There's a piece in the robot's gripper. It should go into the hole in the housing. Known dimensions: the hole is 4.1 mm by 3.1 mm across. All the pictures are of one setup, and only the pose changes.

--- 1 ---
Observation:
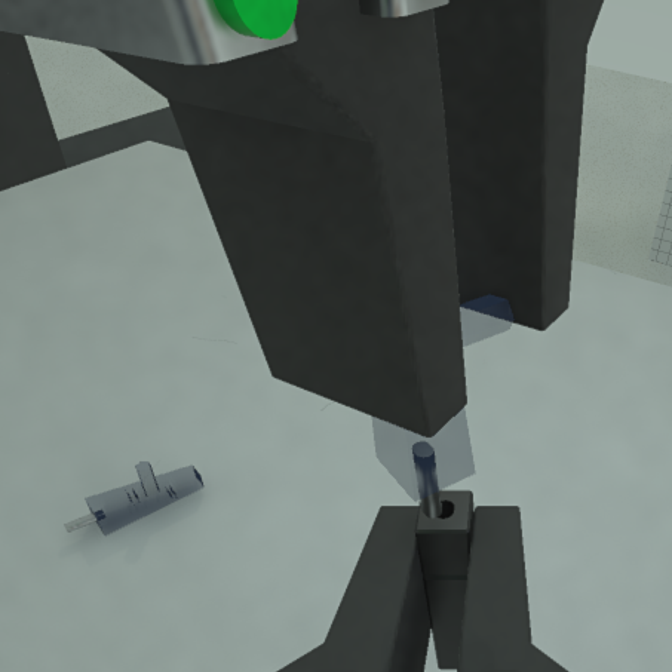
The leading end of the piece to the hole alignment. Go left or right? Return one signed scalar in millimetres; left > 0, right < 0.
-2
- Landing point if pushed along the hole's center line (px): (433, 520)

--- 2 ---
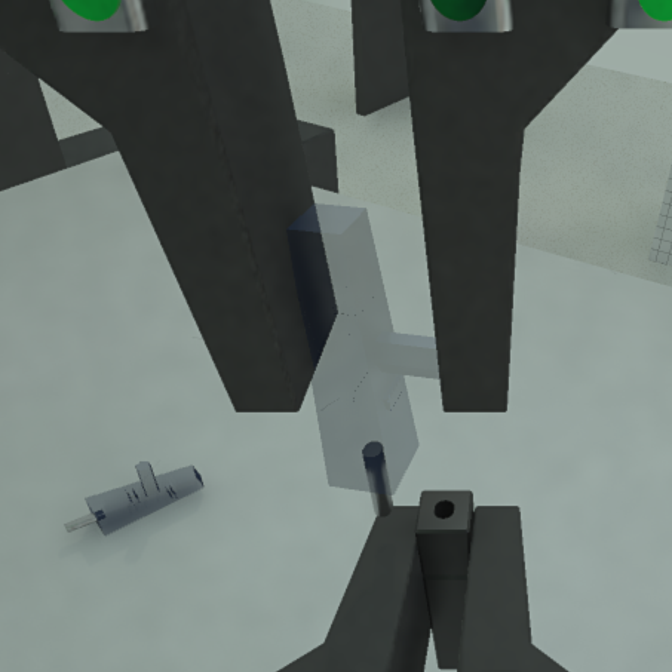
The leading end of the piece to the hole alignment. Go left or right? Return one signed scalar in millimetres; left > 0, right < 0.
-9
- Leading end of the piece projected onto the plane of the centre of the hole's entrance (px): (384, 510)

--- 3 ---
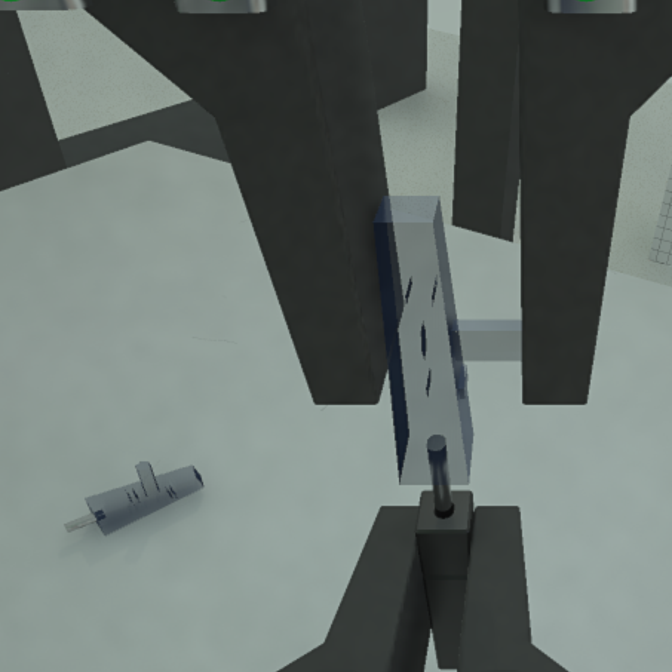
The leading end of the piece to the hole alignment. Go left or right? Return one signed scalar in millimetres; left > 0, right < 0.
0
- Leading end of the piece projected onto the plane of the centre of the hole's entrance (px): (444, 509)

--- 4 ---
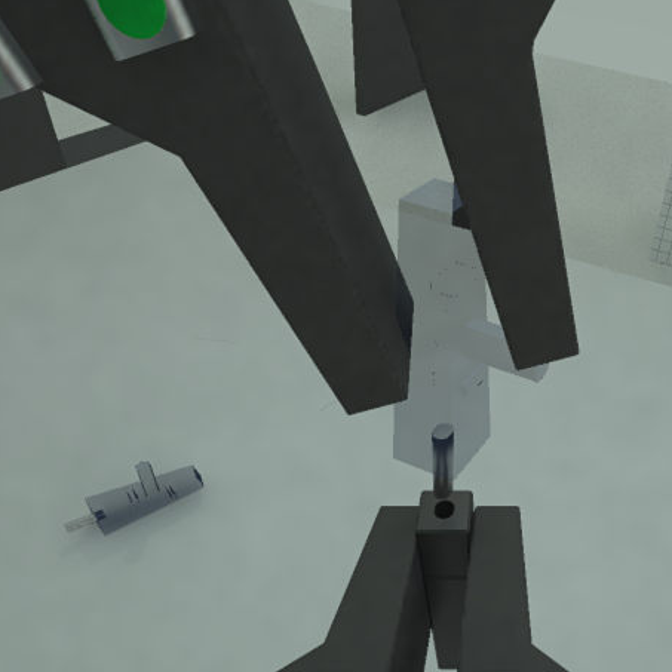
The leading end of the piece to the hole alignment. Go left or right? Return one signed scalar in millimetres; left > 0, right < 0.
0
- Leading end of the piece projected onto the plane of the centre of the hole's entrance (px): (444, 504)

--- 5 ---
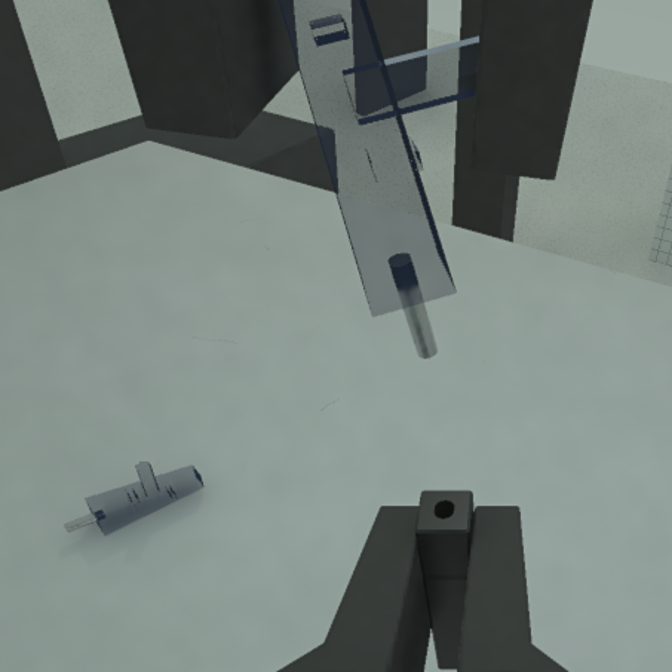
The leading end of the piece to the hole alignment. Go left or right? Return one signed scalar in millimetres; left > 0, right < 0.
0
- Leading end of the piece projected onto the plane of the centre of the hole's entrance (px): (447, 515)

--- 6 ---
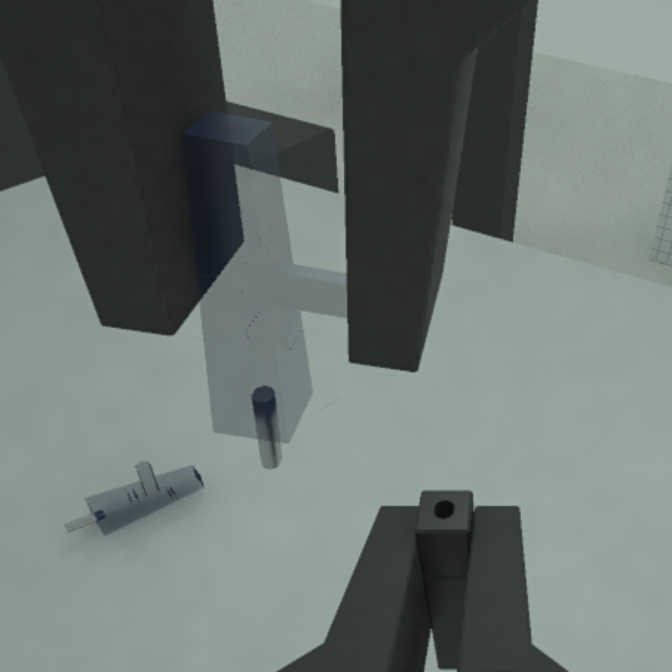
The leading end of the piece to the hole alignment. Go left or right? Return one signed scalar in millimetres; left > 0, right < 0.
-23
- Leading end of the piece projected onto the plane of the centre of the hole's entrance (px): (289, 511)

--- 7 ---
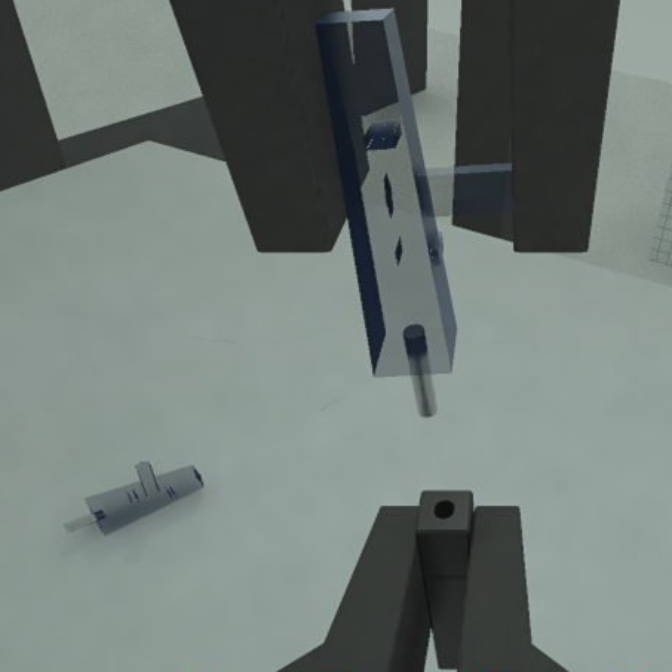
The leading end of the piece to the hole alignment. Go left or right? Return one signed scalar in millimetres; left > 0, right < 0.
-1
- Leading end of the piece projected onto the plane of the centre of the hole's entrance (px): (440, 506)

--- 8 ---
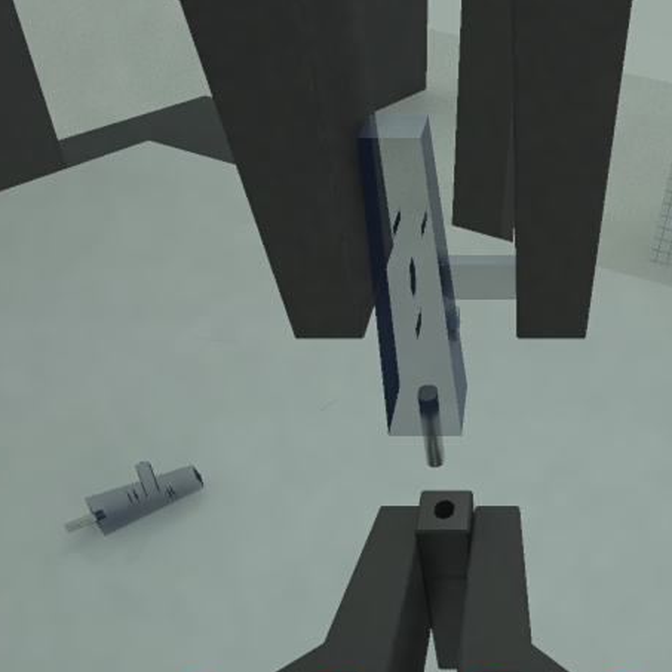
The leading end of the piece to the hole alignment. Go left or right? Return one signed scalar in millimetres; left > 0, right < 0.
0
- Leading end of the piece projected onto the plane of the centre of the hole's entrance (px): (441, 504)
